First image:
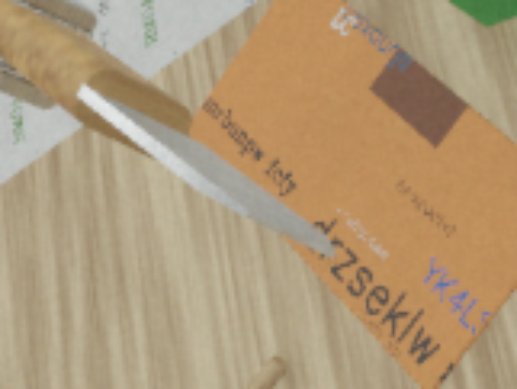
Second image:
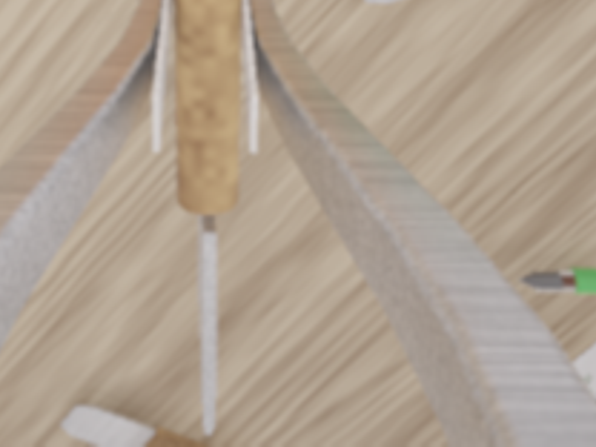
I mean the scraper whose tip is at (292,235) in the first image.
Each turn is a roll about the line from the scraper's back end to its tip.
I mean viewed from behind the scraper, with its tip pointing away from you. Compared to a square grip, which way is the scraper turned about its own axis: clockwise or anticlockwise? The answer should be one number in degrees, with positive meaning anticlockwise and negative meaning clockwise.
3
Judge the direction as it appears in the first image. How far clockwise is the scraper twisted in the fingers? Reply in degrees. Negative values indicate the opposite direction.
3
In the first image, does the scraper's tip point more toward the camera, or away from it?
Toward
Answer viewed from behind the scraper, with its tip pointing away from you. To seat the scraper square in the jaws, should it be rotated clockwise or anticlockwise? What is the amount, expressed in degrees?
3 deg clockwise
